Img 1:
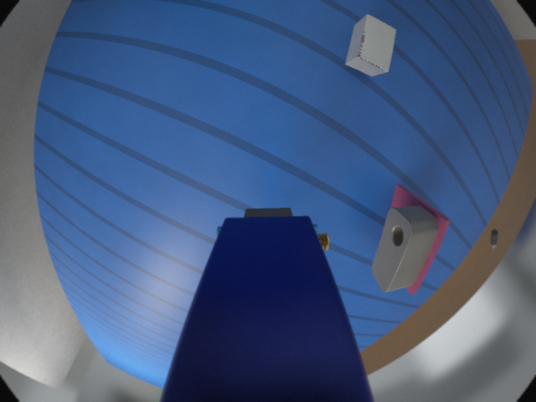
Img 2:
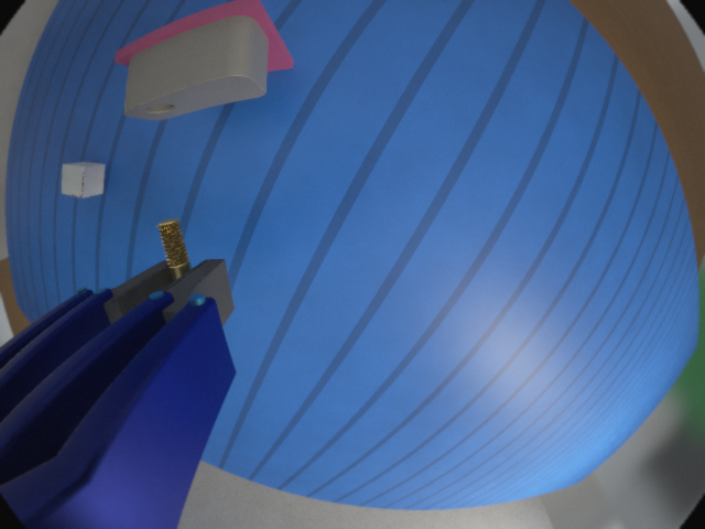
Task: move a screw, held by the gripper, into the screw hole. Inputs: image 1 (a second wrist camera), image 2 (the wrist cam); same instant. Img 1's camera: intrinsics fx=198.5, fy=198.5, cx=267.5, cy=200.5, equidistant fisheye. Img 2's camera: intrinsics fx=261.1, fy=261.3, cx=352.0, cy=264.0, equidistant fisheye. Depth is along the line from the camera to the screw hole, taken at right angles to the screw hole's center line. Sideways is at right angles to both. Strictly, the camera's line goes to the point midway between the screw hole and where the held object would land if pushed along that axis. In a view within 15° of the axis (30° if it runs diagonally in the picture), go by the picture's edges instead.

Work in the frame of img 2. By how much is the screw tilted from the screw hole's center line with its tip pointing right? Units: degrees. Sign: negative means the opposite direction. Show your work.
Tip at [167, 220]
20 mm back along its center line: [180, 267]
If it were straight, that would be at [176, 268]
The difference has a component of 4.1 px right
At about 2.26 px/mm, that's 4.1 / 2.26 = 1.8 mm
Its rear end leans asin(1.8 / 20) = 5° that way, so its tip points left
=> -5
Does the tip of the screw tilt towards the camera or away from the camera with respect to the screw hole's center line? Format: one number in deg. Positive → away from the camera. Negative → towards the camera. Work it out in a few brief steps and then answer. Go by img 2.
If it were straight, the screw would be seen about 96° from end-on
It's seen about 97° from end-on
Its rear end leans 97 - 96 = 1° away from the camera, so its tip points towards the camera
=> -1
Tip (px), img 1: [327, 241]
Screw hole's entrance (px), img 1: [397, 235]
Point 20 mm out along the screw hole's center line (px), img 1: [369, 238]
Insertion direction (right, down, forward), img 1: [1.00, -0.02, -0.01]
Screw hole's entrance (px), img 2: [159, 109]
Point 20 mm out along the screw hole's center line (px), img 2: [159, 158]
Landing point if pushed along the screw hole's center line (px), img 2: [162, 109]
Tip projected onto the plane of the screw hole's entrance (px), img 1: [396, 235]
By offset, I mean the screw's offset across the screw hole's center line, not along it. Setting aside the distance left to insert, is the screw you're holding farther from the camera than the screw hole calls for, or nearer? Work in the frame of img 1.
Farther
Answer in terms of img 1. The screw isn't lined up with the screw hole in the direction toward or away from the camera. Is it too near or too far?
Too far
